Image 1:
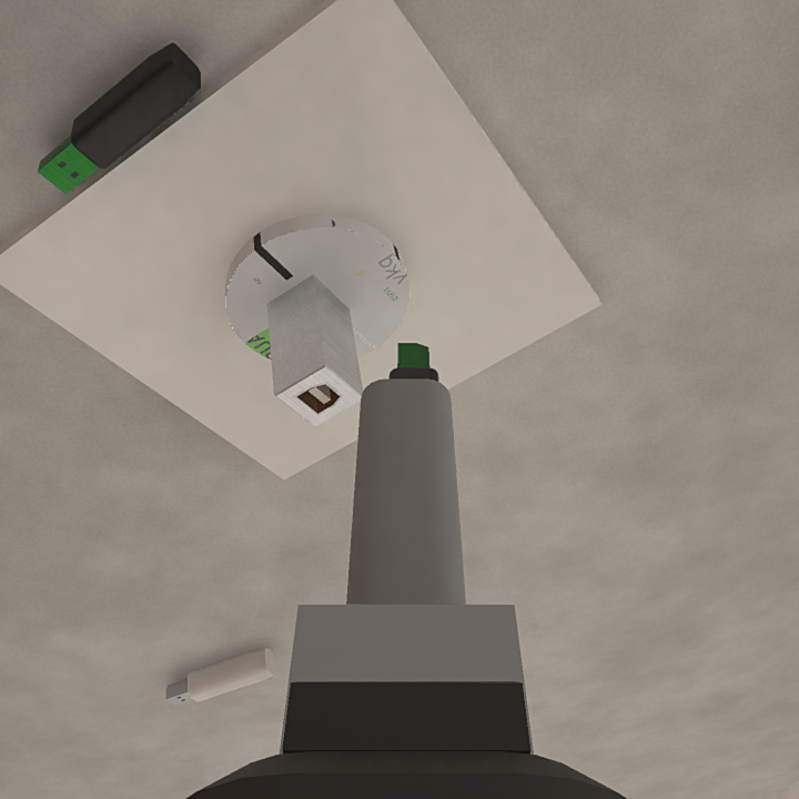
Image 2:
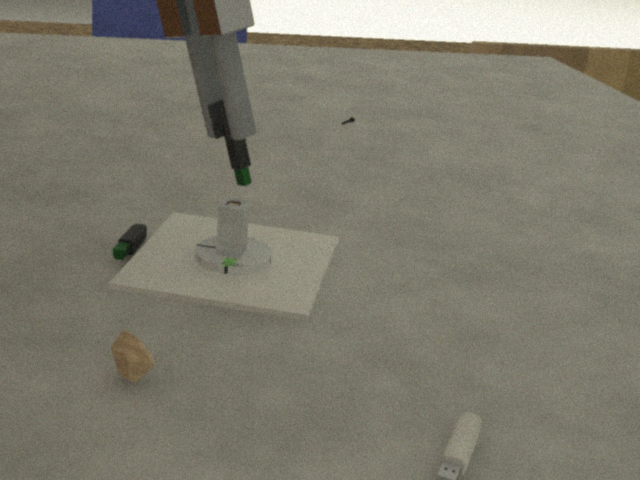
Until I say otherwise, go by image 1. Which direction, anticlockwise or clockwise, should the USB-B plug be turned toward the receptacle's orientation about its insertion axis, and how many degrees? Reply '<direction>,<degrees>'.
anticlockwise,34
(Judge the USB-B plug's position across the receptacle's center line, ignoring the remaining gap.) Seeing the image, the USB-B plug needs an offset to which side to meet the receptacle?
The left
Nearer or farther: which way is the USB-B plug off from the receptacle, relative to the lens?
Nearer
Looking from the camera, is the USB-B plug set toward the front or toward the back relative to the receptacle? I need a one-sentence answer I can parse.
It is set toward the front.
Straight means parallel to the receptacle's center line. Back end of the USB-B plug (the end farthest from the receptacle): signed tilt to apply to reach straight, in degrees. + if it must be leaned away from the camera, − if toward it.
14°
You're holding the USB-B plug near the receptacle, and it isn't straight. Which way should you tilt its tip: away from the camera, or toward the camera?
toward
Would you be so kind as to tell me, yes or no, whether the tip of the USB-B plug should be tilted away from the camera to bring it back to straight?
No
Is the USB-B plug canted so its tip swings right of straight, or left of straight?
Right
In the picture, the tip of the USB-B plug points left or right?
right
